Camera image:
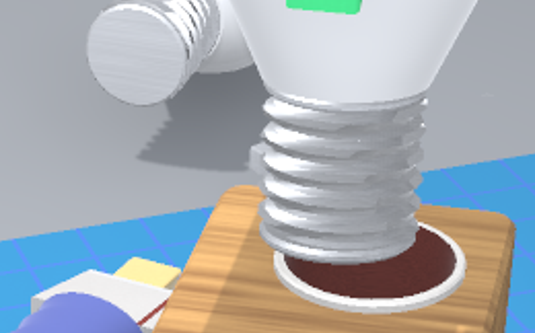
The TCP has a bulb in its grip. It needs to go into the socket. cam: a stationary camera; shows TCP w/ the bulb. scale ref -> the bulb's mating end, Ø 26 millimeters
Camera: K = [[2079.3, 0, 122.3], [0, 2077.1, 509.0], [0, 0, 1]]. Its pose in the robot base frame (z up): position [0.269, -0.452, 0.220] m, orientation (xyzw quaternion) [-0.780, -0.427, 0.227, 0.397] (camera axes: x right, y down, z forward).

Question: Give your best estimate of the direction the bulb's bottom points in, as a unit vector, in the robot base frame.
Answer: [0.10, -0.09, -0.99]
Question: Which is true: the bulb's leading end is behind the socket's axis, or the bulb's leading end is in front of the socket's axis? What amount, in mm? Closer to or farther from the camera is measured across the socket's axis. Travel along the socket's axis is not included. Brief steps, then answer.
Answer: Bottom at [336, 237], socket at [369, 256]
Gap along the axis ≈ 2.2 mm
Pushed straight in, it lands at [336, 249]
Its miss has a component of 5.6 px away from the viewer
Scale that way ≈ 3.0 px/mm
Offset = 5.6 / 3.0 = 1.9 mm
So: 1.9 mm behind
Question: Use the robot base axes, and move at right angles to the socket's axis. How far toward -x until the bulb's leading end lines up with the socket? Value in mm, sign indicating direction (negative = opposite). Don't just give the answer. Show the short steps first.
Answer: Move to the right ≈ 5.4 mm, along [0.63, 0.78, 0.00]
Move away from the viewer ≈ -1.9 mm, along [-0.78, 0.63, 0.00]
x: 5.4 × 0.63 + -1.9 × -0.78 = 4.9 mm
So: -4.9
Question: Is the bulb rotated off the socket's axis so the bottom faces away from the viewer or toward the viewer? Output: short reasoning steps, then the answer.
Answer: If it were straight, the bulb would be seen about 62° from end-on
It's seen about 70° from end-on
Its tail end leans 70 - 62 = 8° away from the viewer, so its bottom points toward the viewer
So: toward
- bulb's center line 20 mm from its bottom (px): [343, 115]
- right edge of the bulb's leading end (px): [410, 240]
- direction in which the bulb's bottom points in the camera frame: [-0.01, 0.88, 0.47]
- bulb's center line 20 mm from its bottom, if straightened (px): [342, 122]
